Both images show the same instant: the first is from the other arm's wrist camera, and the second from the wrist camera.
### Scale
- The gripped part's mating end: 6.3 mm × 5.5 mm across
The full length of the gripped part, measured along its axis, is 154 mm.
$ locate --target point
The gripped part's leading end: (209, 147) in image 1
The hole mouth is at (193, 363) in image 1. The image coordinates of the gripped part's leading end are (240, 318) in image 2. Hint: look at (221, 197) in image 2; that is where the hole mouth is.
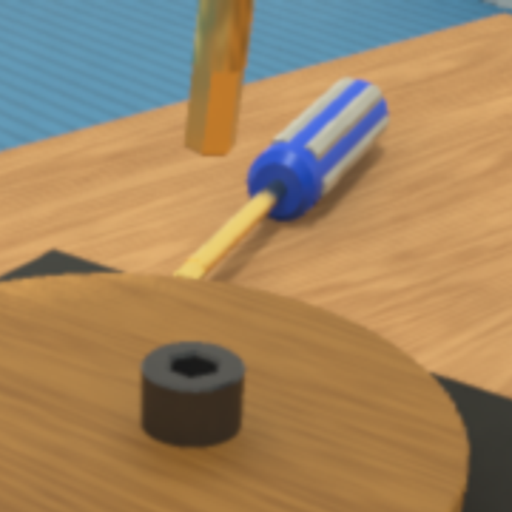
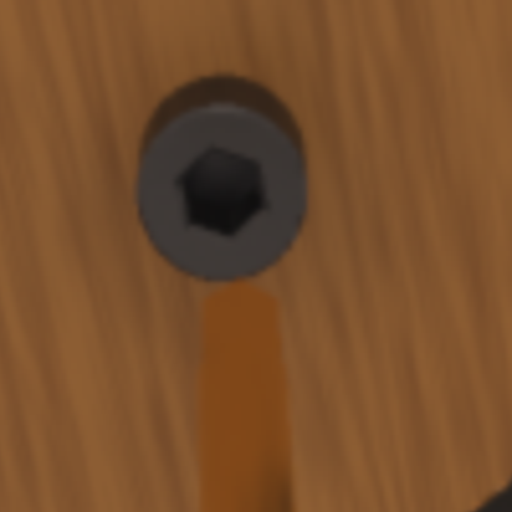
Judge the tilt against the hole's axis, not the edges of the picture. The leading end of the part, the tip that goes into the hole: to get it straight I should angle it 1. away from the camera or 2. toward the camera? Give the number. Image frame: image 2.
1

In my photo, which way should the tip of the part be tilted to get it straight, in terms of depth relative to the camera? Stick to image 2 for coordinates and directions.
Away from the camera

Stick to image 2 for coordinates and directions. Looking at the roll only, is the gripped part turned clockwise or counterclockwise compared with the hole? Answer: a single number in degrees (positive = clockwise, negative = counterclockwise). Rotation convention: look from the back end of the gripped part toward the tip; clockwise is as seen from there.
11

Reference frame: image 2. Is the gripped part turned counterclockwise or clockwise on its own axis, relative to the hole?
Clockwise

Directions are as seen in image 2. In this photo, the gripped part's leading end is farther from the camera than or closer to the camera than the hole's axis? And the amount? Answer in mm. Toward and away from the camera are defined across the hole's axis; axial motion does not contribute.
Closer, 0.2 mm
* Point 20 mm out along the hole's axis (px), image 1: (199, 214)
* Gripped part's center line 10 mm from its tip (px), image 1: (219, 62)
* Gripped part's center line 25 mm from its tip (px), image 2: (246, 484)
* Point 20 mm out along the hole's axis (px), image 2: (220, 284)
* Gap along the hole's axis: 27.8 mm
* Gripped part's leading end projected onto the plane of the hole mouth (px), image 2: (240, 194)
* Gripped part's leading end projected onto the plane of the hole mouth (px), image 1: (200, 360)
